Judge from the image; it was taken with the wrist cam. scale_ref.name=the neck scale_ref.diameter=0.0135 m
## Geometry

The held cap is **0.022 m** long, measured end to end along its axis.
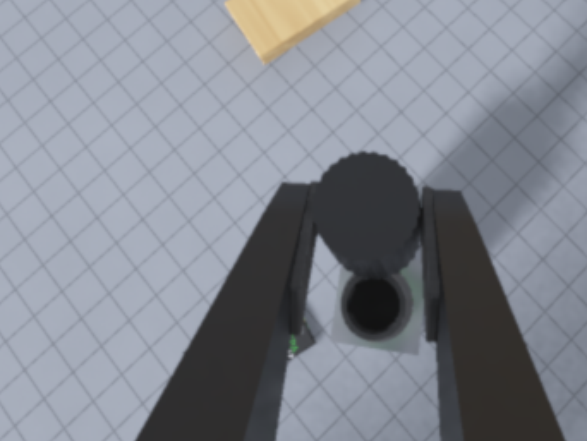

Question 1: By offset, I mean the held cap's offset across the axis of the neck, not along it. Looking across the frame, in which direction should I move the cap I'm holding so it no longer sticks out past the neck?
To the left.
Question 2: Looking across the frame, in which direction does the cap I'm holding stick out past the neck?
To the right.
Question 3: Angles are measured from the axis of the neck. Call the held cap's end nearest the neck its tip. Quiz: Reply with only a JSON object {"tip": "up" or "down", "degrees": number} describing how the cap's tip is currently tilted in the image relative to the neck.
{"tip": "down", "degrees": 6.9}
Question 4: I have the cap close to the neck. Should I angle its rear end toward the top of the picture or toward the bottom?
Bottom
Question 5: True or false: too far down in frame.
False
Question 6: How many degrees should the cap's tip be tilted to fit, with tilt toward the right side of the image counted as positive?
-2.8°
